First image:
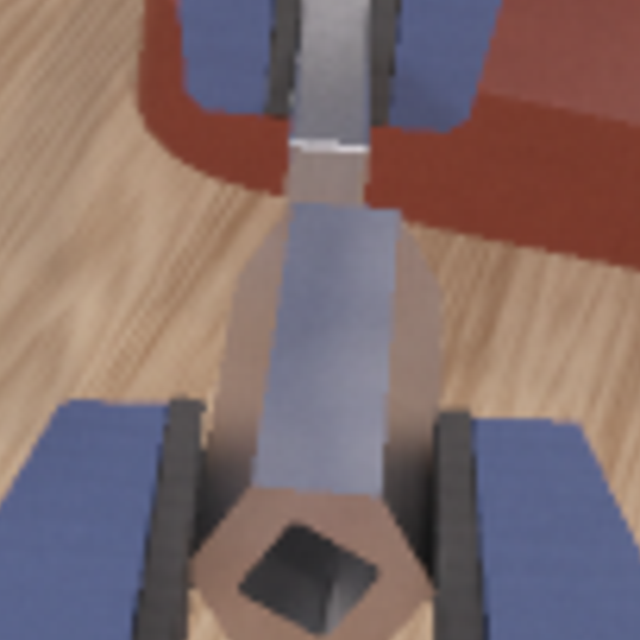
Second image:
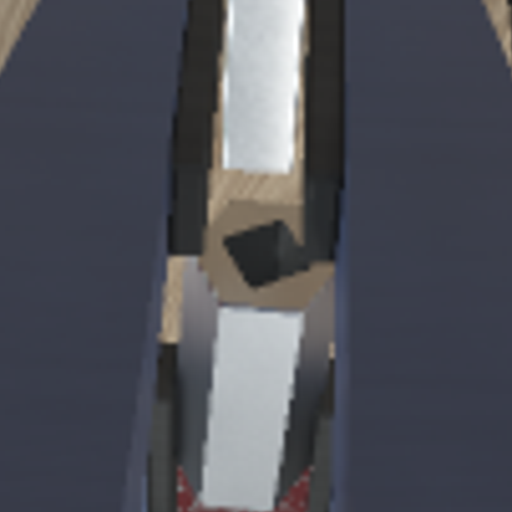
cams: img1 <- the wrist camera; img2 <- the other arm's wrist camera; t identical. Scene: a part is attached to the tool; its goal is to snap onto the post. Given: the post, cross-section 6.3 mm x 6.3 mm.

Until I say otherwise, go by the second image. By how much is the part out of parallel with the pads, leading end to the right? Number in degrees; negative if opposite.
2
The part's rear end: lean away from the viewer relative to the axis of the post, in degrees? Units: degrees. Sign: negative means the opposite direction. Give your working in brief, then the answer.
Leading end at (266, 253)
30 mm back along its center line: (244, 426)
If it were straight, that would be at (254, 429)
The difference has a component of 1.9 px away from the viewer
At about 7.65 px/mm, that's 1.9 / 7.65 = 0.2 mm
Its rear end leans asin(0.2 / 30) = 0° that way
Answer: 0
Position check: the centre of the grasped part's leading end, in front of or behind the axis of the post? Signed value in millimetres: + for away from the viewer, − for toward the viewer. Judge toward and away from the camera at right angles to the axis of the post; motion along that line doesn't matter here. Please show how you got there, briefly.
The second image: leading end at (266, 253), post at (258, 147)
The first image: leading end at (340, 283), post at (326, 180)
Let g be the gap along the axis, d the offset away from the second image's camera, and s the offset to the right in the second image
s ≈ 1.4 mm
In the second image it looks 10.1 mm out along the axis: 0.68 g - 0.74 d = 10.1
In the first image it looks 7.5 mm out along the axis: 0.46 g + 0.89 d + 0.04 s = 7.5
Solving: g = 15.3 mm, d = 0.4 mm
Answer: 0.4
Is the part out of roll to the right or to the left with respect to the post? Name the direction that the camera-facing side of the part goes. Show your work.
Across its leading end, its midline runs from (202, 275) to (329, 232)
Matched to the post, that would run from (196, 248) to (337, 258)
So it's rolled about 28° to the right
Answer: Right
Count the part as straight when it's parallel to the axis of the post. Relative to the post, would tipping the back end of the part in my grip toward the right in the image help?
Yes
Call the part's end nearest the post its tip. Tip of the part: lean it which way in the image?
Left
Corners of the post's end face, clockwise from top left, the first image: (290, 141), (369, 149), (361, 219), (284, 212)
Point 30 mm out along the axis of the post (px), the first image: (317, 381)
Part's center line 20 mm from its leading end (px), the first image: (324, 433)
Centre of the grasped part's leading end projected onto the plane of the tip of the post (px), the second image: (273, 144)
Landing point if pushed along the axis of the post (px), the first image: (342, 187)
